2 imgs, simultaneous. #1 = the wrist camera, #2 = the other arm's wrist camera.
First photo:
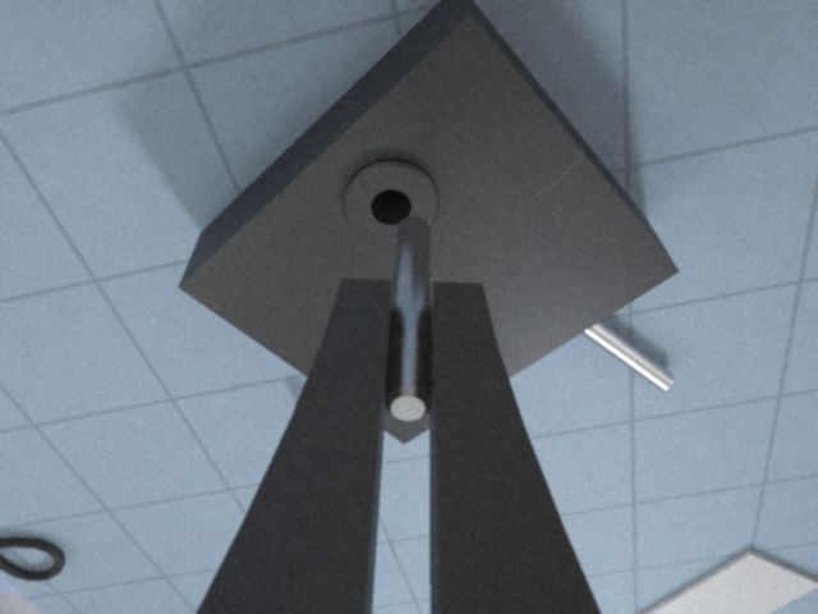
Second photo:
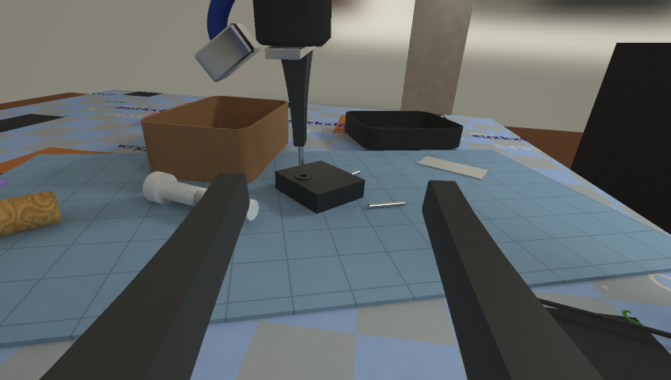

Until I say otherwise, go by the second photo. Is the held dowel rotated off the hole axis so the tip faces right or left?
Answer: right

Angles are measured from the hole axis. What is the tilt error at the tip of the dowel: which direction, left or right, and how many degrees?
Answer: Right, 2.2°

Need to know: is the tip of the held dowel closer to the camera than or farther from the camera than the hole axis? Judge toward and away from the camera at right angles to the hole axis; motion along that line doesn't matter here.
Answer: farther

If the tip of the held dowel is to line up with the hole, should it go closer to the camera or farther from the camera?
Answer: closer

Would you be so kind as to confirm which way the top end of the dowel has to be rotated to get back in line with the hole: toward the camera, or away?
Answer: Away

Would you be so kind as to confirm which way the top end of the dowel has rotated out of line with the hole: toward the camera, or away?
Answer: Toward

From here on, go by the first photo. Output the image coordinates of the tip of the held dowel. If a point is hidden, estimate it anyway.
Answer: (413, 228)

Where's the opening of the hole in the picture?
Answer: (391, 207)

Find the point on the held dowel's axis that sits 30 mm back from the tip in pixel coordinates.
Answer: (408, 378)

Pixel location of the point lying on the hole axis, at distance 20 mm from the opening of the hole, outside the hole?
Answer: (392, 287)

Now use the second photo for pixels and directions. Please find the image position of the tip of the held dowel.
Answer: (301, 164)

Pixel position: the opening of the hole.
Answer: (303, 175)

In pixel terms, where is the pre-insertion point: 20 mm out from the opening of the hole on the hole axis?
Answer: (303, 154)

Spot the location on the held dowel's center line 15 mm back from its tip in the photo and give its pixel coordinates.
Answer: (301, 148)

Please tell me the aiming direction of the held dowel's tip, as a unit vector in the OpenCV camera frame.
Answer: [-0.02, 0.89, 0.46]

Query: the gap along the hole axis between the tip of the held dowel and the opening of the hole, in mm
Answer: 9.1 mm

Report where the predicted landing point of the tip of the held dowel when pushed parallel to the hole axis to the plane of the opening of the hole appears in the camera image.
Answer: (301, 174)

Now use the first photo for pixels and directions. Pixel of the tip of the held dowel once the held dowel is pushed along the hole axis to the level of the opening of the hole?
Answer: (411, 196)

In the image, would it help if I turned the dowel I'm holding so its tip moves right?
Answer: No
